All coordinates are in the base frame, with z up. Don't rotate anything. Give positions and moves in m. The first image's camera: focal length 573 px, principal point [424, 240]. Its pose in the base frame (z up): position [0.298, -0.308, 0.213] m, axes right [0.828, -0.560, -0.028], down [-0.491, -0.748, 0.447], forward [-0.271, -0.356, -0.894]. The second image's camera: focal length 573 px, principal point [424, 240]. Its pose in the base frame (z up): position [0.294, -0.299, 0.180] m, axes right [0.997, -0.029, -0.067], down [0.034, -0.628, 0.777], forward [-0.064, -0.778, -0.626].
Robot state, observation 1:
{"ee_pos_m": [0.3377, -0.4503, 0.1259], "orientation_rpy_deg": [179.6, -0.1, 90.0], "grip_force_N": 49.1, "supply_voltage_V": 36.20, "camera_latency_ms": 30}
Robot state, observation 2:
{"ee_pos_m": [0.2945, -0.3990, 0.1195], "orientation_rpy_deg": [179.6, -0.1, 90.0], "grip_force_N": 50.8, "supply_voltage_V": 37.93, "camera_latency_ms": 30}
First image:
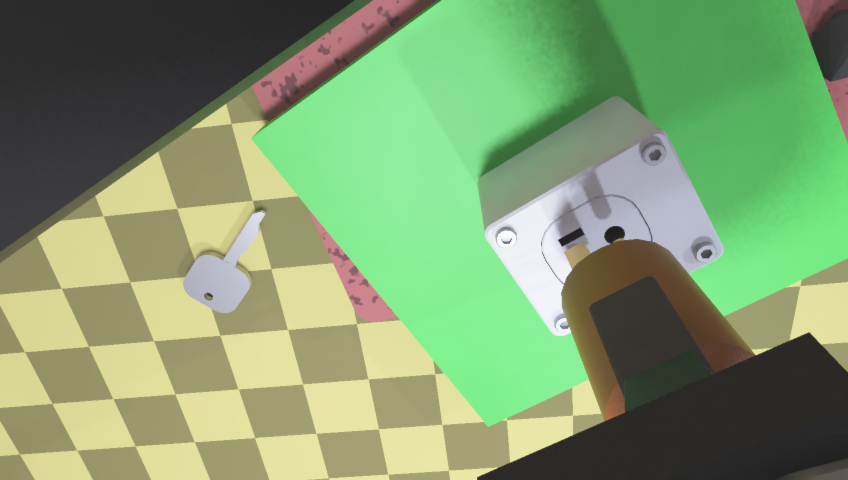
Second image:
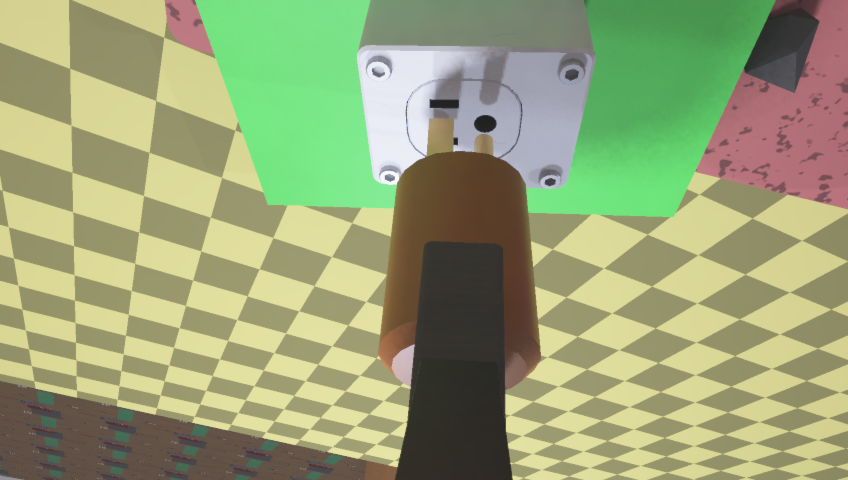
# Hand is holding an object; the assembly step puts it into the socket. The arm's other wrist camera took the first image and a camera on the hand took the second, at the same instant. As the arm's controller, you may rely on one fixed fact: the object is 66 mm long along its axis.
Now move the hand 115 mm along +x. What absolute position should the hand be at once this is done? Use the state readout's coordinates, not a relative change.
[0.4095, -0.3990, 0.1195]
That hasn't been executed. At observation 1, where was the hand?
[0.3377, -0.4503, 0.1259]
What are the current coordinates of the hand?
[0.2945, -0.3990, 0.1195]
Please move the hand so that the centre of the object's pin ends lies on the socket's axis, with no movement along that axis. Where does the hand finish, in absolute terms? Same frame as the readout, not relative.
[0.2949, -0.3990, 0.1195]
